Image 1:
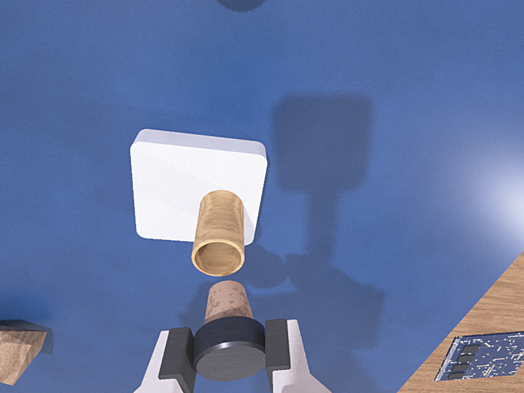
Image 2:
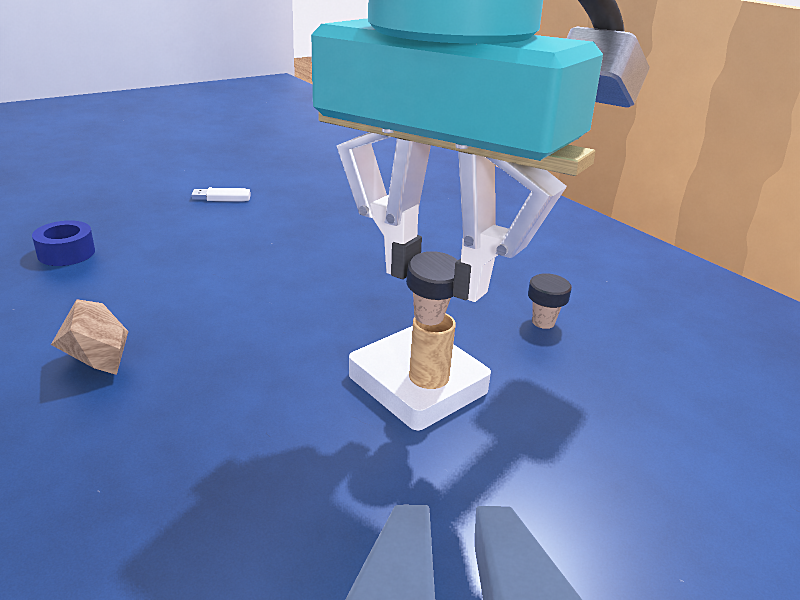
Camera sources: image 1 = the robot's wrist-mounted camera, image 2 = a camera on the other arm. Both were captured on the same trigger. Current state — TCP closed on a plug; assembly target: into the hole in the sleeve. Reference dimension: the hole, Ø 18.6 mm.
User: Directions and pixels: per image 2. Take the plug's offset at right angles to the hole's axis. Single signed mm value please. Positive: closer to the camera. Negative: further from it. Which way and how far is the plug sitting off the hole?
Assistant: 9
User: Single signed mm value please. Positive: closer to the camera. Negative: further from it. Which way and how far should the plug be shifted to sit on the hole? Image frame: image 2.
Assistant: -9
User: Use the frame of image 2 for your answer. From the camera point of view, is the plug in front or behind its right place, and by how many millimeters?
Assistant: In front, 9 mm
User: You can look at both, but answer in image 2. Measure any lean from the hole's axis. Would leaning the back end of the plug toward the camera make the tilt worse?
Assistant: Yes
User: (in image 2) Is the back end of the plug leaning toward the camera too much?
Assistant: Yes
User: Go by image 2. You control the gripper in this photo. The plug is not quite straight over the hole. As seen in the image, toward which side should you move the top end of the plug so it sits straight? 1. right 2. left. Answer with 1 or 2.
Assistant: 2
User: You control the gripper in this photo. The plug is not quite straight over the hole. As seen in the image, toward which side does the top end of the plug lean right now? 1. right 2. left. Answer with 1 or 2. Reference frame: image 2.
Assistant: 1
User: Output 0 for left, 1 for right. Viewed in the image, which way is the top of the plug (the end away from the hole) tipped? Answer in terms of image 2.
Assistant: 1
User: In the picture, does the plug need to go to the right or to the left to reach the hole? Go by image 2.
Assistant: It needs to go to the right.
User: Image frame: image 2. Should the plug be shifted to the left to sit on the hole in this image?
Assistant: No
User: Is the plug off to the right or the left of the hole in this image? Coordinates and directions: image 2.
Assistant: The left
